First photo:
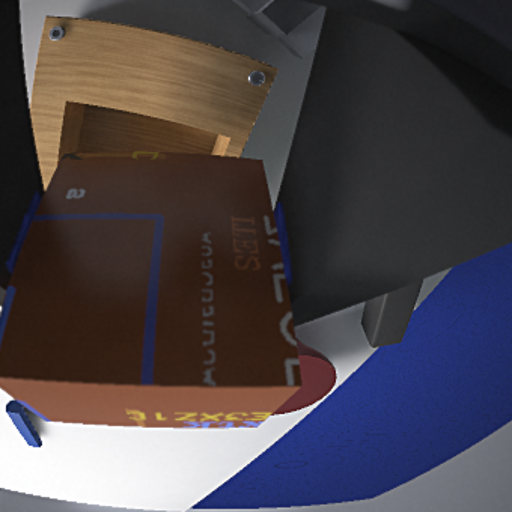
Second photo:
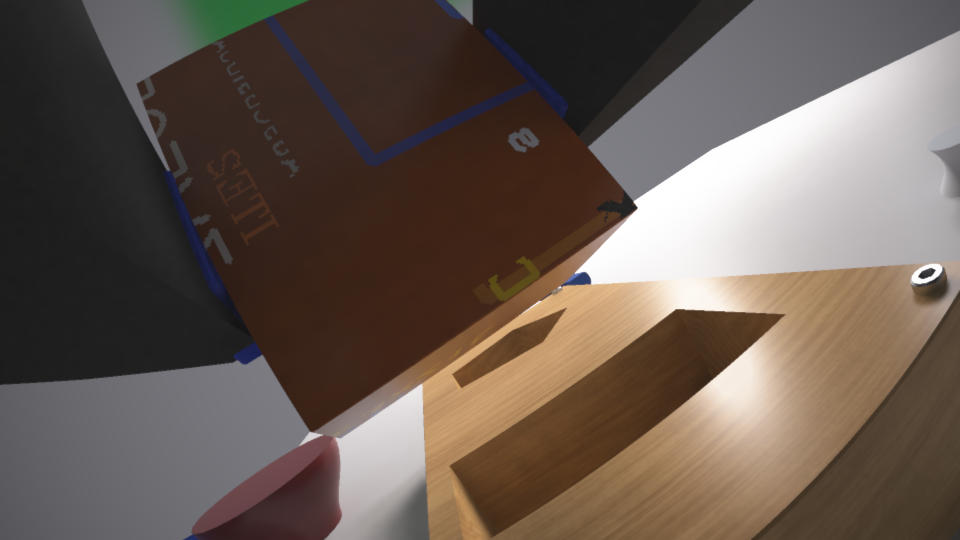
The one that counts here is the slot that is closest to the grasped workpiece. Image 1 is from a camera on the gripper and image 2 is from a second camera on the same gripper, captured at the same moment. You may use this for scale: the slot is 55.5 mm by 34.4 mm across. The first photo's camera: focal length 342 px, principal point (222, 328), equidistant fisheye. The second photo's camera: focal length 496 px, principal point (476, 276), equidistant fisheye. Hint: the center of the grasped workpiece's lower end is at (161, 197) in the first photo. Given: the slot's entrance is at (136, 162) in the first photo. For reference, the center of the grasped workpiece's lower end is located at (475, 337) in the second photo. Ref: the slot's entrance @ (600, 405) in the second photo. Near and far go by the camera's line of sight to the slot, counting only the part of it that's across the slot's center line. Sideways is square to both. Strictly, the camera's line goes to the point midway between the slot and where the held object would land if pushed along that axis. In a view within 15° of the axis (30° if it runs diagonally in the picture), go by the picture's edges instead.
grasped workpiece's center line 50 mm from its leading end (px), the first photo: (146, 356)
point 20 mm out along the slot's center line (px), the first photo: (126, 186)
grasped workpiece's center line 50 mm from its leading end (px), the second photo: (315, 112)
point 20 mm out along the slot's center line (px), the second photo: (537, 302)
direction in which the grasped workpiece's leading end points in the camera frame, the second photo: [0.59, 0.79, -0.18]
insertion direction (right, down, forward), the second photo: [0.53, 0.85, 0.03]
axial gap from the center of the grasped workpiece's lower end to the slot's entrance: 20.6 mm
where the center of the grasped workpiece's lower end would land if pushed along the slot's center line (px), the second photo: (544, 442)
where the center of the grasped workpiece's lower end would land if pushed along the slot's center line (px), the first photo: (166, 170)
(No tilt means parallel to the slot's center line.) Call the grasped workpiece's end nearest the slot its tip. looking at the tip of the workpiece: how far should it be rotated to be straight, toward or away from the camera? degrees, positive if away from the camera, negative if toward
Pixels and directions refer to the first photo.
+13°
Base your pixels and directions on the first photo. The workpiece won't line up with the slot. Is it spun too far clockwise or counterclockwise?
It's spun 13° too far counterclockwise.
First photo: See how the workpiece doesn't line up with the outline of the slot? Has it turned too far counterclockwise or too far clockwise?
counterclockwise
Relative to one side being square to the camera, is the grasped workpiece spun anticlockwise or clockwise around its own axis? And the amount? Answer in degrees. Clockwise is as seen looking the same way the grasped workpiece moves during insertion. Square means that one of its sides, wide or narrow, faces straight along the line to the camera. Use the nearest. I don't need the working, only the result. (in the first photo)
anticlockwise, 5 degrees
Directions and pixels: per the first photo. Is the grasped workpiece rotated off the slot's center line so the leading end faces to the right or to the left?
left
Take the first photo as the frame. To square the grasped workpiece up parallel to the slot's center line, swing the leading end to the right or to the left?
right
